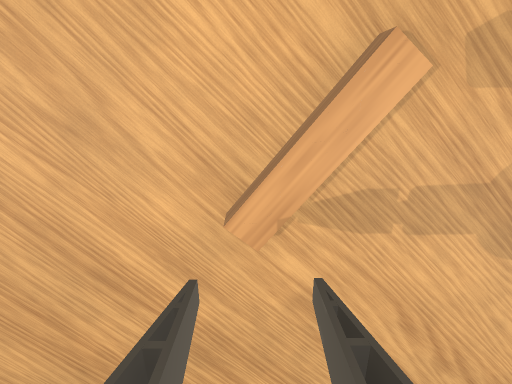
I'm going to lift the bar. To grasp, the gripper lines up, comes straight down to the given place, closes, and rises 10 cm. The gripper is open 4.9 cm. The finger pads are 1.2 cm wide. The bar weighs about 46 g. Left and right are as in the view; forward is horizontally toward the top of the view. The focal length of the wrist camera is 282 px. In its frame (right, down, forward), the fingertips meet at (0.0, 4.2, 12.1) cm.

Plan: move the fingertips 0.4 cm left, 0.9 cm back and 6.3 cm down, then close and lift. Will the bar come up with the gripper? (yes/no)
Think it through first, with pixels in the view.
Open fingertips: (210, 237) and (286, 236)
Their height above the table: 1.2 cm
Way in: clear.
The fingers overlap it by 0.8 cm from their tips.
They only catch its edge, so the first finger pushes it aside.
Answer: no

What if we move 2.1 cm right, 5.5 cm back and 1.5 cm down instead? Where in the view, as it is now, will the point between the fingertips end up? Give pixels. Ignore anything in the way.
(294, 353)

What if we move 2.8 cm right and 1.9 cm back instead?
(318, 324)
